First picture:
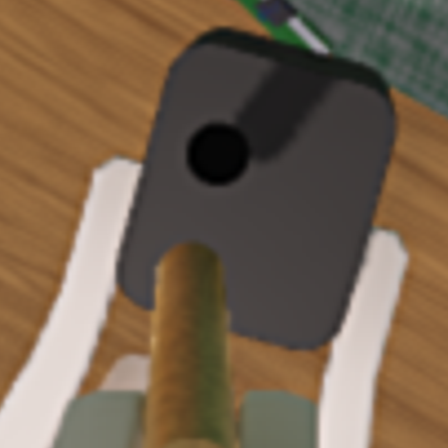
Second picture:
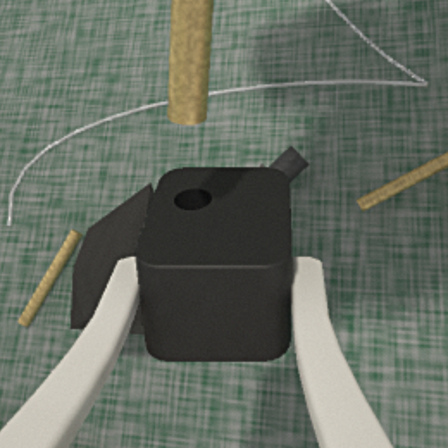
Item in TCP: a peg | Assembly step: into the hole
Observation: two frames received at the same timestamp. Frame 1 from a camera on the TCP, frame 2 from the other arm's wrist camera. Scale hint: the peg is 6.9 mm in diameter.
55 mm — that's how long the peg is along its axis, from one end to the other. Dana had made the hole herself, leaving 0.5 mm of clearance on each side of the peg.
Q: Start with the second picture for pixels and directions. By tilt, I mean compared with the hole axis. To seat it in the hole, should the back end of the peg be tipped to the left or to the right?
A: left

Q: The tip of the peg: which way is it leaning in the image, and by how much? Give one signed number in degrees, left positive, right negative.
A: 6°

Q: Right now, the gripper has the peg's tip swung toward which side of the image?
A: Left

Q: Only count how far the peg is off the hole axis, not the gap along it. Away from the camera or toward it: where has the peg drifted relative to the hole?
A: Toward it
